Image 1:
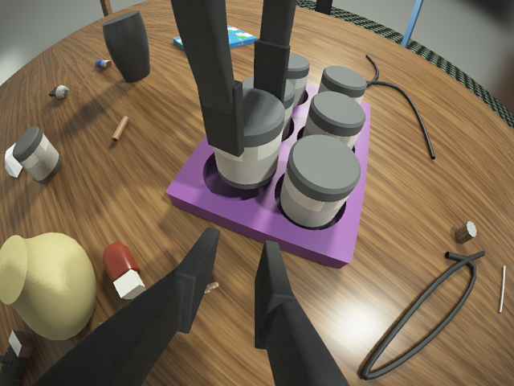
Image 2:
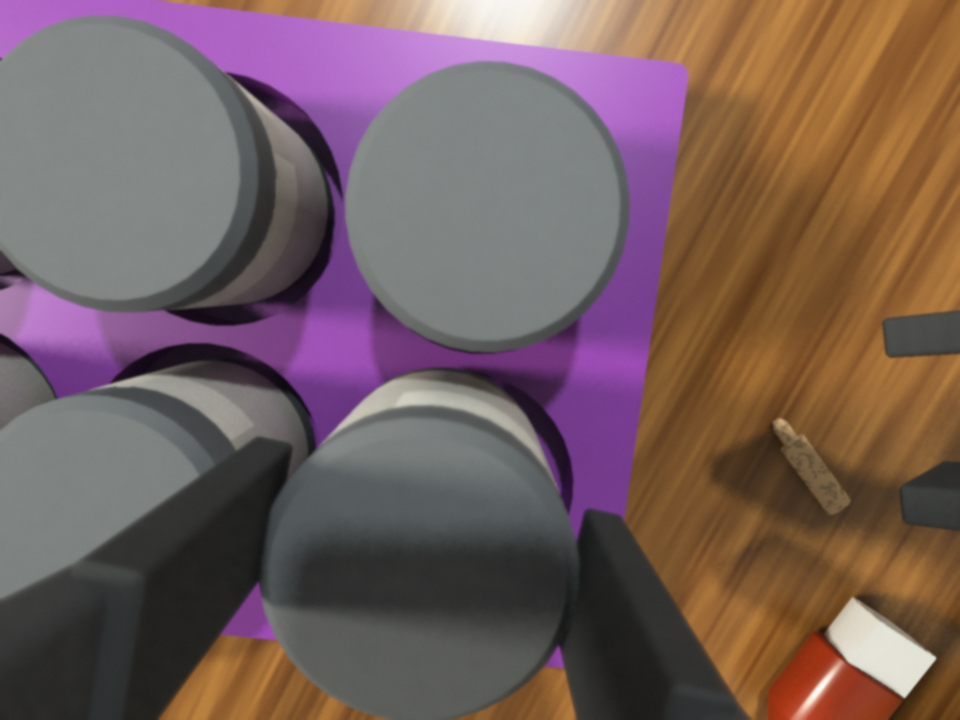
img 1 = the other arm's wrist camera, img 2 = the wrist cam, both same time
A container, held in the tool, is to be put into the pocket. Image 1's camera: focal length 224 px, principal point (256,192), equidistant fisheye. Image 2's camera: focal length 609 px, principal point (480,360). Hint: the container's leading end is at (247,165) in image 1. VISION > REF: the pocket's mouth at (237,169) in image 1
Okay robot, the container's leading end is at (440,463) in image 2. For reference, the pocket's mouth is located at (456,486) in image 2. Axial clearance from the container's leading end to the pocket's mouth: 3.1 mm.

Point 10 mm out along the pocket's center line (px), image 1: (237,161)
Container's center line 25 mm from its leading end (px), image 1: (246,141)
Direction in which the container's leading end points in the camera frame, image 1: [-0.02, 0.52, 0.85]
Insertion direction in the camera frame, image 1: [-0.02, 0.52, 0.85]
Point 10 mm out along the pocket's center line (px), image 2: (455,502)
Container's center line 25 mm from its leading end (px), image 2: (432,504)
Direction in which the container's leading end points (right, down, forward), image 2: [-0.01, -0.12, 0.99]
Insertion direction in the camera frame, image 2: [-0.01, -0.12, 0.99]
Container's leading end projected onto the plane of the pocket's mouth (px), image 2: (441,459)
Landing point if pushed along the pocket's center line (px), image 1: (247,168)
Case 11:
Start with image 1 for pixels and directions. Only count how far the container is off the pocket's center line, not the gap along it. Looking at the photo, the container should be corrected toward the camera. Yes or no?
Yes
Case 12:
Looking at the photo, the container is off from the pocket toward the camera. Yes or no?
No
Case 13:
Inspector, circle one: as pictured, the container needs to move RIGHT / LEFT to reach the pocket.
Left
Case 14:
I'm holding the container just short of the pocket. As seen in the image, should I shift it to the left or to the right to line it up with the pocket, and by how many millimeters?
To the left, 7.0 mm
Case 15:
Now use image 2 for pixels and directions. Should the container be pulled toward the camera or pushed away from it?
pushed
